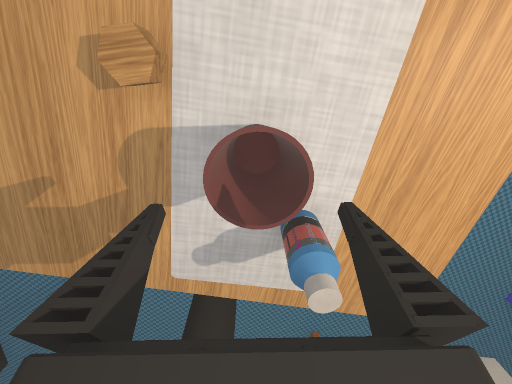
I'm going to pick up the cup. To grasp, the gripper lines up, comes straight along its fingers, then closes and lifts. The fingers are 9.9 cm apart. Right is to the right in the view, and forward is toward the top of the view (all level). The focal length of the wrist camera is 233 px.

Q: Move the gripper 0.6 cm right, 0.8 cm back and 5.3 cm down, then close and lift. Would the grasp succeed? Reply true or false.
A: true

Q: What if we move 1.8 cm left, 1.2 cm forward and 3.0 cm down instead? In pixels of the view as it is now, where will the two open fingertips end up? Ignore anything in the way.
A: [150, 171] and [299, 170]

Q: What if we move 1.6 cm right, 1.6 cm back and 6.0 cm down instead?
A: [211, 191] and [330, 190]

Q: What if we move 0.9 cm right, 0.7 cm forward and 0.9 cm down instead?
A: [183, 189] and [350, 188]

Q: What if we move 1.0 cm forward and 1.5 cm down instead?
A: [170, 181] and [332, 180]

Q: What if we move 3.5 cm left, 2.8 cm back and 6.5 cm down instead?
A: [154, 201] and [268, 200]

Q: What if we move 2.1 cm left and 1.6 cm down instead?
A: [139, 196] and [296, 195]

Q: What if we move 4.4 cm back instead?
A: [175, 268] and [328, 266]
